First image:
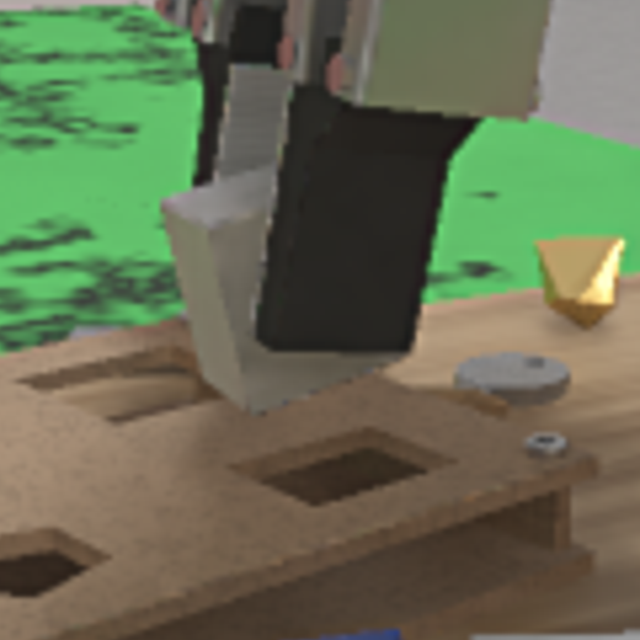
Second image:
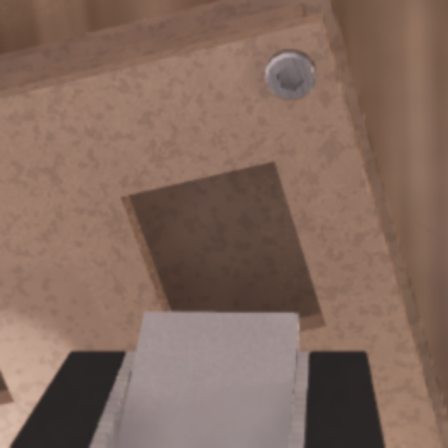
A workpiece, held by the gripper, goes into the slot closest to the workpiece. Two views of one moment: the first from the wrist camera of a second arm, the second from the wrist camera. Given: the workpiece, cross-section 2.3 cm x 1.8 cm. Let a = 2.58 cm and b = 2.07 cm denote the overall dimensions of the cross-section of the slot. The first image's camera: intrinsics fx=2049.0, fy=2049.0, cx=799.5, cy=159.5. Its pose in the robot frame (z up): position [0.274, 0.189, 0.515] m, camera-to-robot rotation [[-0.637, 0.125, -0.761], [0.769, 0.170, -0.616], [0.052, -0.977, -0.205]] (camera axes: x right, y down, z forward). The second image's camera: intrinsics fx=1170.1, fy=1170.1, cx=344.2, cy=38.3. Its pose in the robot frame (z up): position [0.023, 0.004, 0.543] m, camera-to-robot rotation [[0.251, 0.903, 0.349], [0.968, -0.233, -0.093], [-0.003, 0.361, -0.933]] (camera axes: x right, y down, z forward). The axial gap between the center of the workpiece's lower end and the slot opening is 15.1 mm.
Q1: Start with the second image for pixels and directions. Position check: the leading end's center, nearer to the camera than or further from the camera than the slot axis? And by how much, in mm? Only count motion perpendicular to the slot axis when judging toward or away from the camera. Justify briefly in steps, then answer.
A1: The second image: leading end at (227, 374), slot at (225, 263)
The first image: leading end at (306, 371), slot at (344, 464)
Let g be the gap along the axis, d the offset away from the second image's camera, and s the offset to the right in the second image
s ≈ 2.6 mm
In the second image it looks 13.1 mm out along the axis: 0.54 g + 0.84 d - 0.01 s = 13.1
In the first image it looks 12.8 mm out along the axis: 0.94 g - 0.08 d - 0.34 s = 12.8
Solving: g = 15.1 mm, d = 5.9 mm
Final answer: 5.9 mm further

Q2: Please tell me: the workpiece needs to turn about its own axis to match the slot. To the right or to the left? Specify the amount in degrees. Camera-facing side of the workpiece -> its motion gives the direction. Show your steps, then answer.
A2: Across its leading end, its midline runs from (159, 373) to (295, 374)
Matched to the slot, that would run from (163, 384) to (292, 363)
So it's rolled about 15° to the right
Final answer: 15° left

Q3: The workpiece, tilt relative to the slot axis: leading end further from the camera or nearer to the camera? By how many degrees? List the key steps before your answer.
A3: If it were straight, the workpiece would be seen about 38° from end-on
It's seen about 50° from end-on
Its rear end leans 50 - 38 = 12° further from the camera, so its leading end points nearer to the camera
Final answer: 12° nearer

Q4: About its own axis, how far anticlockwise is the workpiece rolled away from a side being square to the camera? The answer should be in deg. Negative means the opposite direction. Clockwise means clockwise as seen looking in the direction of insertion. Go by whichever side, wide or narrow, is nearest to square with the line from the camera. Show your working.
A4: Across its leading end, its midline runs from (159, 373) to (295, 374)
Square to the camera, that would run from (159, 367) to (295, 381)
So it's rolled about 8° anticlockwise
Final answer: 8

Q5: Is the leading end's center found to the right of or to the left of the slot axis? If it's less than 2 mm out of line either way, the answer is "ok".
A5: Right

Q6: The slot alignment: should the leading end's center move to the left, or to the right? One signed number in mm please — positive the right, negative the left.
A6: -2.6
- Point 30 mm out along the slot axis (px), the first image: (345, 259)
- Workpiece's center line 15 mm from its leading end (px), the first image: (283, 271)
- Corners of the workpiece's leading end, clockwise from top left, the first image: (210, 382), (353, 329), (403, 360), (255, 416)
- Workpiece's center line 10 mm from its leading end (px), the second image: (219, 443)
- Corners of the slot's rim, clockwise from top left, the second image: (120, 197), (274, 161), (326, 326), (180, 357)
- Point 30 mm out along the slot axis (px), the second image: (198, 412)
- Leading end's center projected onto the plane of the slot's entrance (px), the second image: (238, 303)
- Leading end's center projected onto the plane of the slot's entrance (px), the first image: (306, 475)

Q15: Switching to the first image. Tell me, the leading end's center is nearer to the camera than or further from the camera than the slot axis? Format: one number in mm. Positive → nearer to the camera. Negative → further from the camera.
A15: 3.8

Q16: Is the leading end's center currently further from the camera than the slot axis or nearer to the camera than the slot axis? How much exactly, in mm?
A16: 3.8 mm nearer
